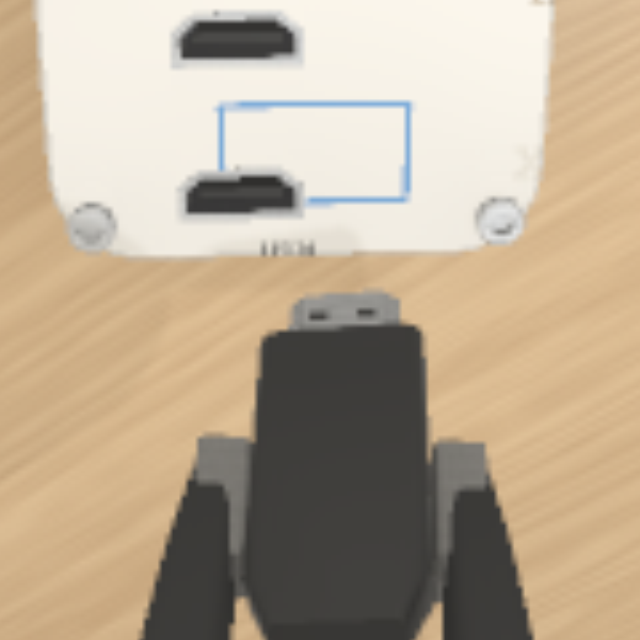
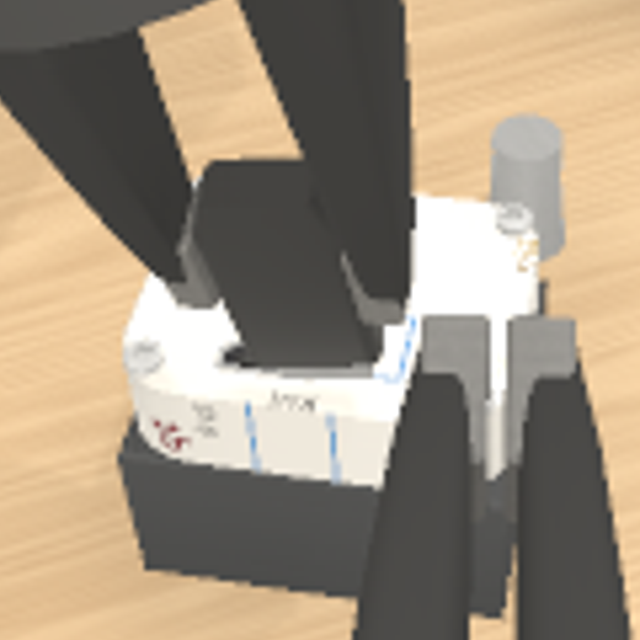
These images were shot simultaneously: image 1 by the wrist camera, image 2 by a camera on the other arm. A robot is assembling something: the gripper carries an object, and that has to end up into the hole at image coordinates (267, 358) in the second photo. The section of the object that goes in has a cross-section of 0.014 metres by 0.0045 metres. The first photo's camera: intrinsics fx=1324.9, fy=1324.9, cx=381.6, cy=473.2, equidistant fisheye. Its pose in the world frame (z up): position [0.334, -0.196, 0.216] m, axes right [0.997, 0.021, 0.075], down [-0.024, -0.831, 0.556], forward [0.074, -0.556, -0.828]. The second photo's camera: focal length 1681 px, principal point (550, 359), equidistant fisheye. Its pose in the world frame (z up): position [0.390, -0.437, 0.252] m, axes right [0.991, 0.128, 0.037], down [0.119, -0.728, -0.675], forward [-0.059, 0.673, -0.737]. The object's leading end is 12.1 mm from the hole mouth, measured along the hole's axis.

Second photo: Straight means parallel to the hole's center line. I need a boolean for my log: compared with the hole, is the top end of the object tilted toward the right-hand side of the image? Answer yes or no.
no

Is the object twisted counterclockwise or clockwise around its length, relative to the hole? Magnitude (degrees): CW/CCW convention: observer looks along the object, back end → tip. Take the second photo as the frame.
counterclockwise, 7°

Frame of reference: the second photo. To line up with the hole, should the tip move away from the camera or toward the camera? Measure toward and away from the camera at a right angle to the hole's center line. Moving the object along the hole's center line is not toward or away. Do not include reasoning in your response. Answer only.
away

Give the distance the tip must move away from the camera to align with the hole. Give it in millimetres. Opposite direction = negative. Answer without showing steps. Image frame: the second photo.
14.2

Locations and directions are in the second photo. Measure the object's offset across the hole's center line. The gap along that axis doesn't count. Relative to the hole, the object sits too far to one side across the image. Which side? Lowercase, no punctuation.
right

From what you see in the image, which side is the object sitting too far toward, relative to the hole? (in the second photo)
The right

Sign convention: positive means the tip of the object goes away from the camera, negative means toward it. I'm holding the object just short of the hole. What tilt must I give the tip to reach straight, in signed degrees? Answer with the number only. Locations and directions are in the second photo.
-14

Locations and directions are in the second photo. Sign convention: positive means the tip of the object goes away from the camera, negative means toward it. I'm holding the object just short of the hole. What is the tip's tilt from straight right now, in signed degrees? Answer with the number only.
14
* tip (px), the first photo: (345, 304)
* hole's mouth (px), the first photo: (240, 194)
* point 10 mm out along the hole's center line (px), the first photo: (239, 224)
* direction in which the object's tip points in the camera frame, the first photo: [0.00, -0.76, 0.65]
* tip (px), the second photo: (328, 365)
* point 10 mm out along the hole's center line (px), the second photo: (262, 315)
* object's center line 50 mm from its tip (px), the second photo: (258, 185)
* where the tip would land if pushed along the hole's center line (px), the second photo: (333, 417)
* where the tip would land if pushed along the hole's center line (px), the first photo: (340, 265)

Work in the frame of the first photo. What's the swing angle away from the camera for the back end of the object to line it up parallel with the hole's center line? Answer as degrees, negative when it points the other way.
-16
